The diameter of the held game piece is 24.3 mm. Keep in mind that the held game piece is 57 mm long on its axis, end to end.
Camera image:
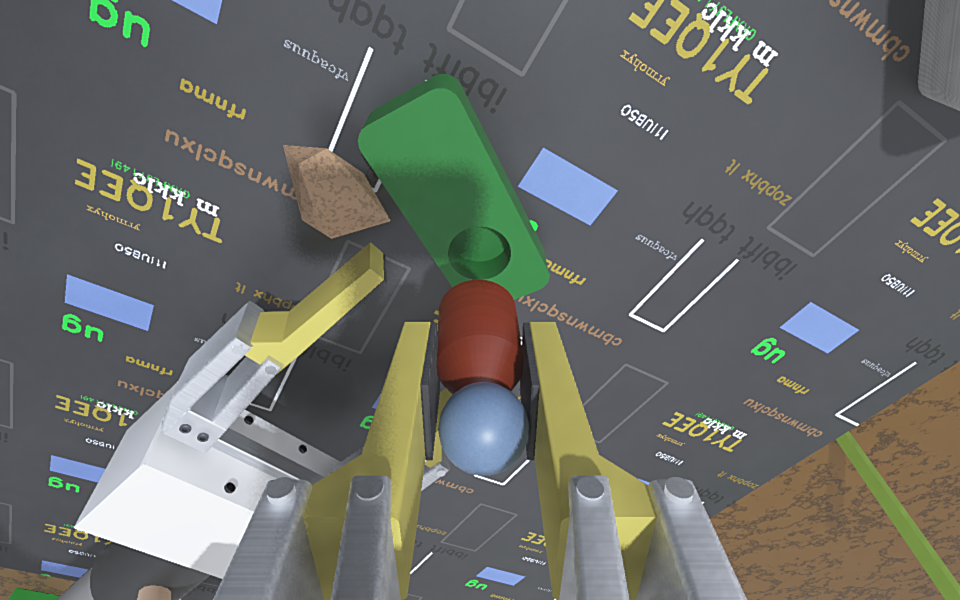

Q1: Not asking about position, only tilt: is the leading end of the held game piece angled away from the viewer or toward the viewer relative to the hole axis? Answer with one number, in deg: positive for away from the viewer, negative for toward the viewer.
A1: 1
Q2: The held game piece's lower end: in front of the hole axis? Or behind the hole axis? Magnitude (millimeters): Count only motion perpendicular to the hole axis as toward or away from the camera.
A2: in front, 17.2 mm
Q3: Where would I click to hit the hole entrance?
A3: (479, 254)
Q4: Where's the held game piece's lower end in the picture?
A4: (477, 310)
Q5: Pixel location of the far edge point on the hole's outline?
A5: (479, 279)
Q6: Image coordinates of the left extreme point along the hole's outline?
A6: (448, 254)
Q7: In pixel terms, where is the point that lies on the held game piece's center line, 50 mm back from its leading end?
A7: (484, 439)
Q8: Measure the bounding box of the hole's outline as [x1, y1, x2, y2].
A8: [448, 226, 511, 279]
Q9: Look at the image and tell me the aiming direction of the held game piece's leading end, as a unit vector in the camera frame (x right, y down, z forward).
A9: [-0.04, -0.59, 0.81]
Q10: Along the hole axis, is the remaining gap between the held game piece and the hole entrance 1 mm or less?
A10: no
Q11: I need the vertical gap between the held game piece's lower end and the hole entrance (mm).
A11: 59.7 mm
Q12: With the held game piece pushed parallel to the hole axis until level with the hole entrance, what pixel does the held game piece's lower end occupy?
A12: (476, 218)
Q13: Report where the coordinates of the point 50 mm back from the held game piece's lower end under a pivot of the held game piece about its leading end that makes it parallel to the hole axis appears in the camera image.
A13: (478, 443)
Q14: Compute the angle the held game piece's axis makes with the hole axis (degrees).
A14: 2°
